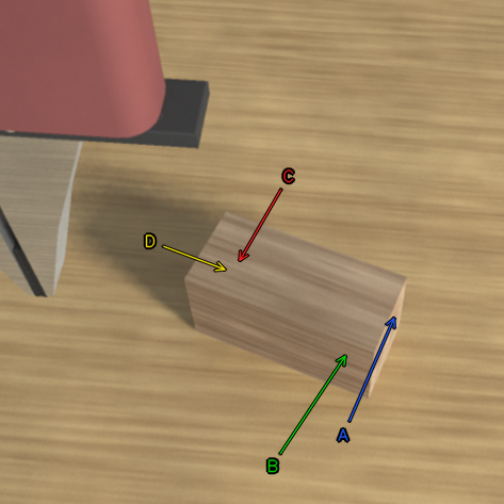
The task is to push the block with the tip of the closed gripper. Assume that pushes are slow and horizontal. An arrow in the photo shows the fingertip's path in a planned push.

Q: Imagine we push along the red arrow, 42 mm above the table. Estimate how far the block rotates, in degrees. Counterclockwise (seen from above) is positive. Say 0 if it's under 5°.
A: 27

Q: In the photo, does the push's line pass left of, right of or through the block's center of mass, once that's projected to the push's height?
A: Left of it

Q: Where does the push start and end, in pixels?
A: From (281, 189) to (239, 260)
